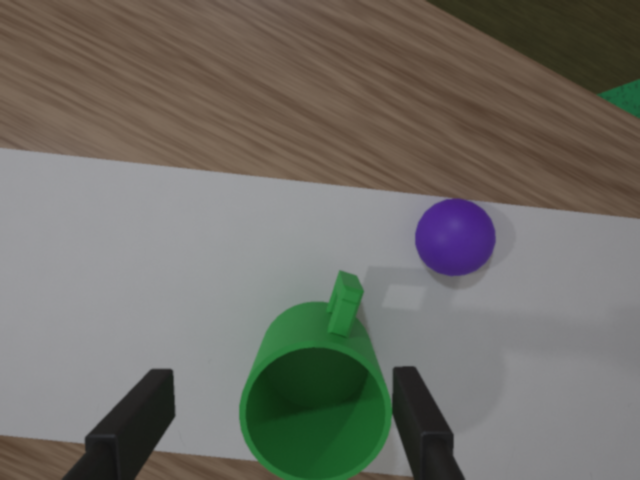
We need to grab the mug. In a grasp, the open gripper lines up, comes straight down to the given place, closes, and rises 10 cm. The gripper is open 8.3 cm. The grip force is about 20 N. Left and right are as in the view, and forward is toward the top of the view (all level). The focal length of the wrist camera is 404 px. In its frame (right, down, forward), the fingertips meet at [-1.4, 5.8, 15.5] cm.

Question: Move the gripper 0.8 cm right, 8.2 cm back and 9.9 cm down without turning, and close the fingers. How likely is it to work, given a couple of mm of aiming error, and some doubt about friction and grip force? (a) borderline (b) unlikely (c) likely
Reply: b
